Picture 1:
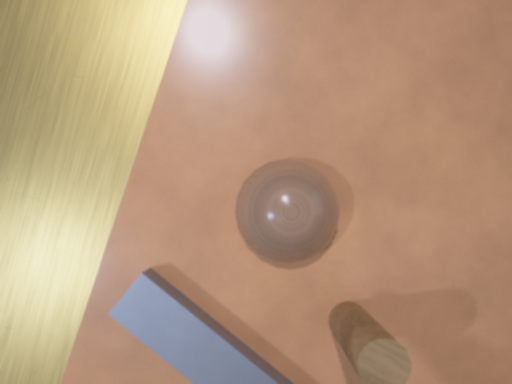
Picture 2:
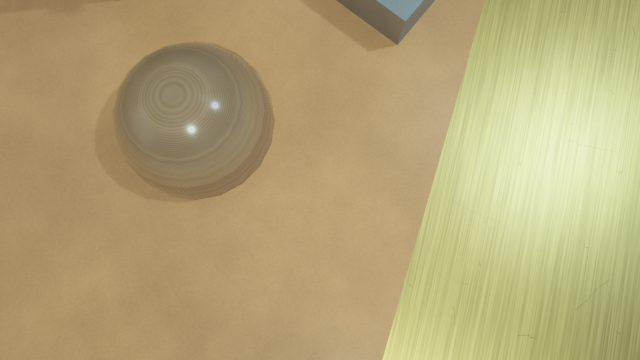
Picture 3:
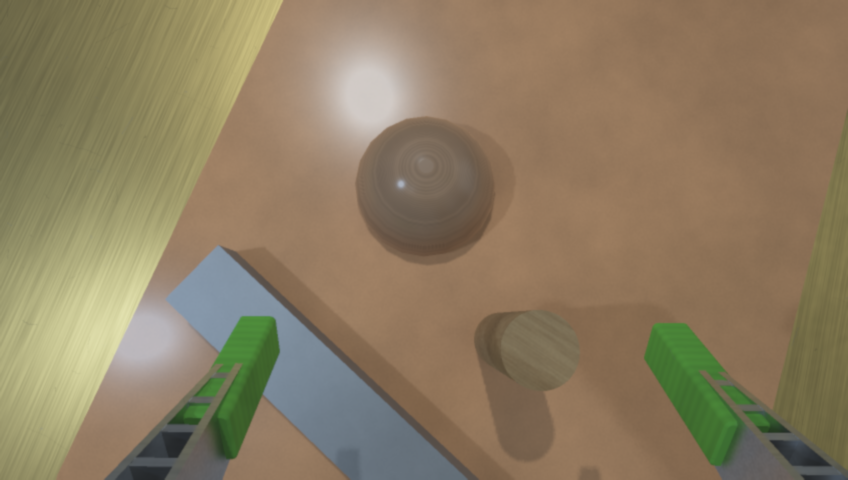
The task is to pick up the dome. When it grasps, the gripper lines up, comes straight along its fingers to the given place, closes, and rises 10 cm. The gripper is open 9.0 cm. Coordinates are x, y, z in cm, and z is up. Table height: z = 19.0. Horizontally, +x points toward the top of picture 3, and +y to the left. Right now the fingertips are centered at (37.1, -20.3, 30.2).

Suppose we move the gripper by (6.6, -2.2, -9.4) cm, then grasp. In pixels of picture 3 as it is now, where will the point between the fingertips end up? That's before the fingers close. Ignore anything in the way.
(490, 182)

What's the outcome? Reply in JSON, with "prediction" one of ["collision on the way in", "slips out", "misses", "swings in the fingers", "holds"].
{"prediction": "collision on the way in"}

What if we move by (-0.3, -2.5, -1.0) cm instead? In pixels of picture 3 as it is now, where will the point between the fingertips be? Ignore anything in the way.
(555, 348)

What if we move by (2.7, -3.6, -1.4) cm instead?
(584, 237)

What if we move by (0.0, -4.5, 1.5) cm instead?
(681, 340)
